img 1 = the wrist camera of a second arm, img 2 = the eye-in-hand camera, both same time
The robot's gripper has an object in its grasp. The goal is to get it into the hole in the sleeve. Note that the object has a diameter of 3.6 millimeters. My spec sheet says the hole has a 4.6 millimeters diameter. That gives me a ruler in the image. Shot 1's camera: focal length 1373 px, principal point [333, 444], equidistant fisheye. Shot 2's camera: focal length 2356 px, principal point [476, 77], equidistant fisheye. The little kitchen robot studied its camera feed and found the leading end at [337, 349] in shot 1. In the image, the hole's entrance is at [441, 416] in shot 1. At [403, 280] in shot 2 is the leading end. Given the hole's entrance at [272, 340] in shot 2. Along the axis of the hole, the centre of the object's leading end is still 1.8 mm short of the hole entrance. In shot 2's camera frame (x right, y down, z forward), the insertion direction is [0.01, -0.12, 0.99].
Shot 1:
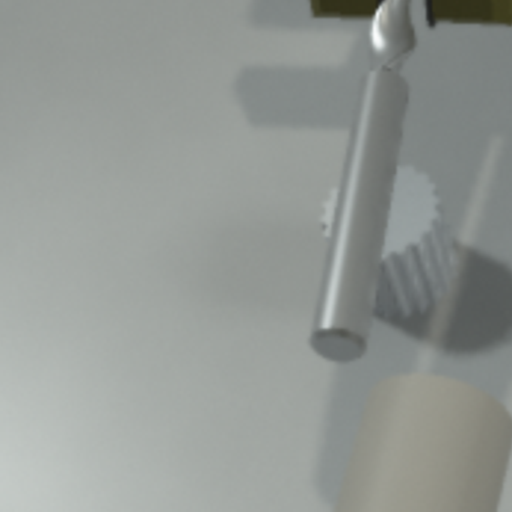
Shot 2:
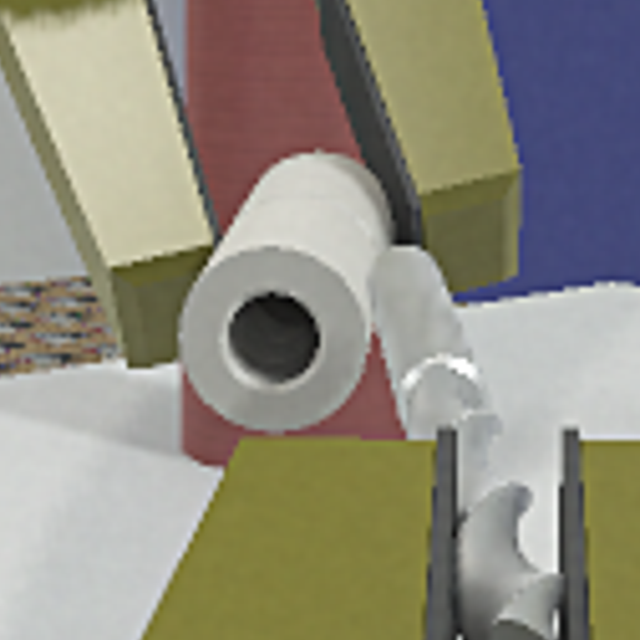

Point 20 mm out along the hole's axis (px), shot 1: [503, 175]
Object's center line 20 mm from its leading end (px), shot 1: [379, 115]
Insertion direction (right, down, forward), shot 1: [-0.26, 0.85, -0.46]
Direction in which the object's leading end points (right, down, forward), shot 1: [-0.15, 0.86, -0.49]
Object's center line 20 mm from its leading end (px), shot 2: [437, 383]
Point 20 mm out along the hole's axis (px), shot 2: [225, 453]
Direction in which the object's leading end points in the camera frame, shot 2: [-0.10, -0.12, 0.99]
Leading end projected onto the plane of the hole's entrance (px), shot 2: [404, 272]
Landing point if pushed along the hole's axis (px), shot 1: [329, 373]

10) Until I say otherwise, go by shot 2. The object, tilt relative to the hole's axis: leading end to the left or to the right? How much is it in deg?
6 degrees left

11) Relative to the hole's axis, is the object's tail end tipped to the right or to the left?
Right

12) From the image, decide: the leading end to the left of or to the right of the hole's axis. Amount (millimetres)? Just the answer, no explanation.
6.6 mm right

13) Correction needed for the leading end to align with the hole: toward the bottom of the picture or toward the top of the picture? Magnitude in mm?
3.4 mm down

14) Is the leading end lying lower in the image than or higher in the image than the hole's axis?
Higher

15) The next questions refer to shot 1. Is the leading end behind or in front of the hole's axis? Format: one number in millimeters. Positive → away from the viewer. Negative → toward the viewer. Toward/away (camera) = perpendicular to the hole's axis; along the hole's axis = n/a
-1.3

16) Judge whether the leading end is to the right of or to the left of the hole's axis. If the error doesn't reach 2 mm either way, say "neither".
Left

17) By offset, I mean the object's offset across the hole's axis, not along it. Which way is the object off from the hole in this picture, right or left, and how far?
Left, 7.3 mm
